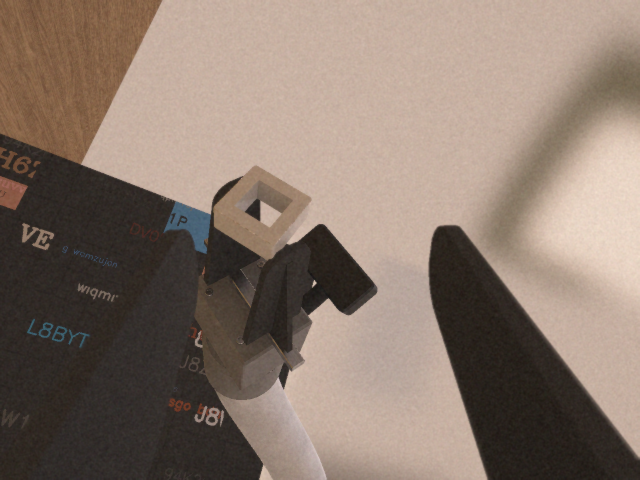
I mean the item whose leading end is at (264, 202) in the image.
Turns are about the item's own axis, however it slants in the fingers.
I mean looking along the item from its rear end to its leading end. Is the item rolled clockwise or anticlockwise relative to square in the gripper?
Clockwise
